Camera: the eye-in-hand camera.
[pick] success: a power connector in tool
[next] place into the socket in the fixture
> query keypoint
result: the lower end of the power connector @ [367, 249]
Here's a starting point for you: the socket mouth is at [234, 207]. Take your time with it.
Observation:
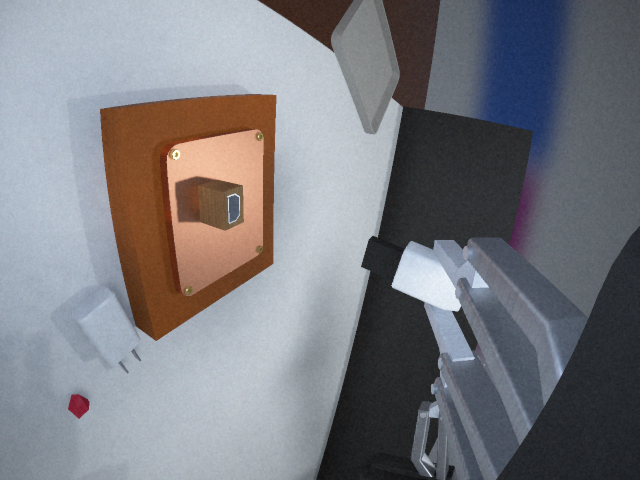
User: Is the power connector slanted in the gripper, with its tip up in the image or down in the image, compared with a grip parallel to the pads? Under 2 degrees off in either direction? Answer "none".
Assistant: up
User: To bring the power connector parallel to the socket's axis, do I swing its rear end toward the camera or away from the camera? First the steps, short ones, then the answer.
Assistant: If it were straight, the power connector would be seen about 72° from end-on
It's seen about 79° from end-on
Its rear end leans 79 - 72 = 7° away from the camera, so its tip points toward the camera
So: toward
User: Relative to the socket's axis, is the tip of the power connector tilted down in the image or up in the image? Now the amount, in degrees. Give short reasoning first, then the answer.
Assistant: Tip at [367, 249]
30 mm back along its center line: [427, 275]
If it were straight, that would be at [429, 268]
The difference has a component of 7.5 px down in the image
At about 2.26 px/mm, that's 7.5 / 2.26 = 3.3 mm
Its rear end leans asin(3.3 / 30) = 6° that way, so its tip points up in the image
So: up, 6 degrees
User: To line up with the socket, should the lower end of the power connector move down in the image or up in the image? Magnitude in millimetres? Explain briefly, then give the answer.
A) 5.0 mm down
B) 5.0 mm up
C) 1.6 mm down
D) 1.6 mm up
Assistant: Tip at [367, 249], socket at [234, 207]
Gap along the axis ≈ 85.9 mm
Pushed straight in, it lands at [229, 209]
Its miss has a component of 2.7 px down in the image
Scale that way ≈ 1.72 px/mm
Offset = 2.7 / 1.72 = 1.6 mm
So: D
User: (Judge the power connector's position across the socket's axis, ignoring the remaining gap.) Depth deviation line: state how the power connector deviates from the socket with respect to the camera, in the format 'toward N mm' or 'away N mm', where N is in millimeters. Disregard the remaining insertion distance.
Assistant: toward 3.5 mm
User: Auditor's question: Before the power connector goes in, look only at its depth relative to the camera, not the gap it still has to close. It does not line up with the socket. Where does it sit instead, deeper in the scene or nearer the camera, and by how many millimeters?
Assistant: Nearer the camera, 3.5 mm
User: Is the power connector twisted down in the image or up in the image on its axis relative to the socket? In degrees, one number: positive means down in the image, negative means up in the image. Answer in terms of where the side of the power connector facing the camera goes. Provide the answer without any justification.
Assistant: 1
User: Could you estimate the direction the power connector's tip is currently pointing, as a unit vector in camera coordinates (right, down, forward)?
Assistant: [-0.87, -0.37, 0.33]
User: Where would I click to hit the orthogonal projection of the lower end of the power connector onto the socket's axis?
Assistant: [370, 247]
